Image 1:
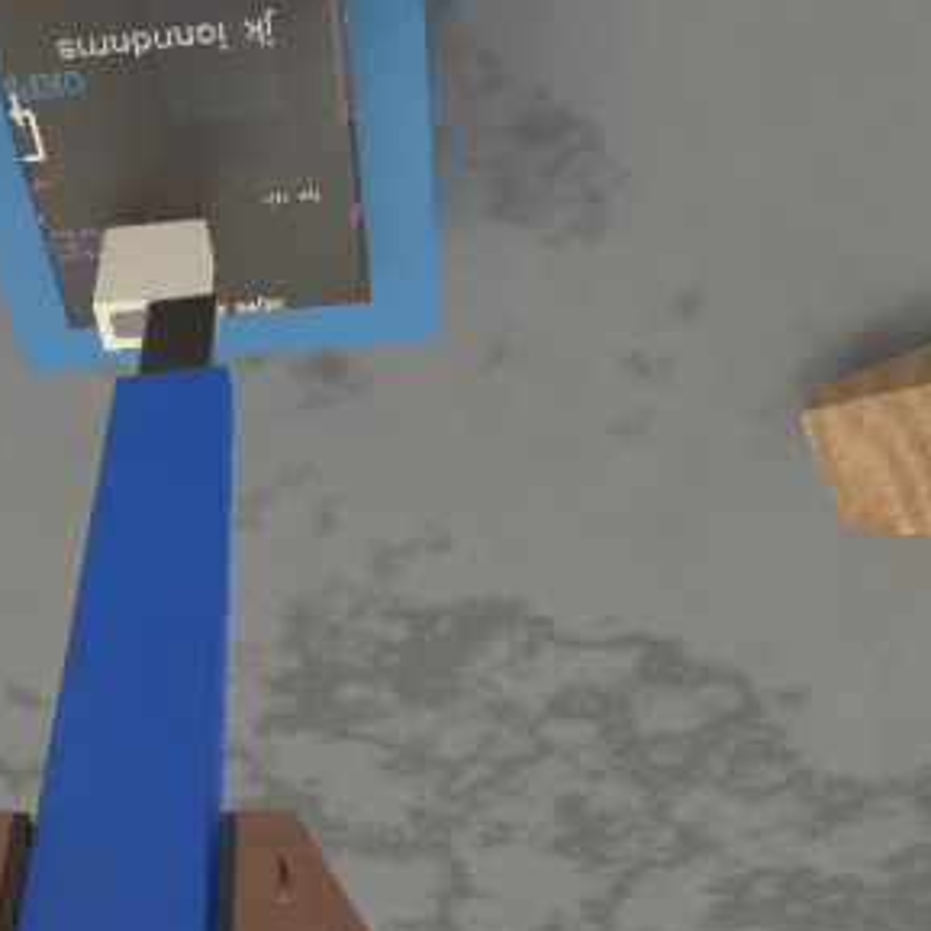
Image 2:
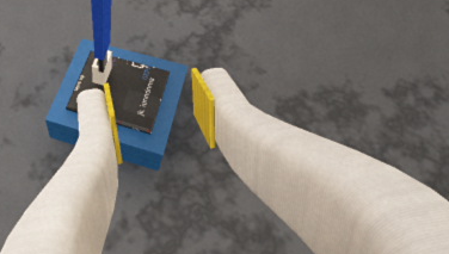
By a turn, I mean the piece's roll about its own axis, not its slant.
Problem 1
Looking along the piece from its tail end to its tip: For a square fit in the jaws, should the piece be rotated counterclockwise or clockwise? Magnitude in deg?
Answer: 8.7° clockwise

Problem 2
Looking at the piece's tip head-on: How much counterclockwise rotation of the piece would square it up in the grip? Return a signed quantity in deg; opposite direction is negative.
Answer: 8.7

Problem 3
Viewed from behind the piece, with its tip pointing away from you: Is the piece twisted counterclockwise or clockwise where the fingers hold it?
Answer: Counterclockwise

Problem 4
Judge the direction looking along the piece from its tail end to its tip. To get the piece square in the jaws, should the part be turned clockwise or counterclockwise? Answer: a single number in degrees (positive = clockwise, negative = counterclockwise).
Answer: 8.7
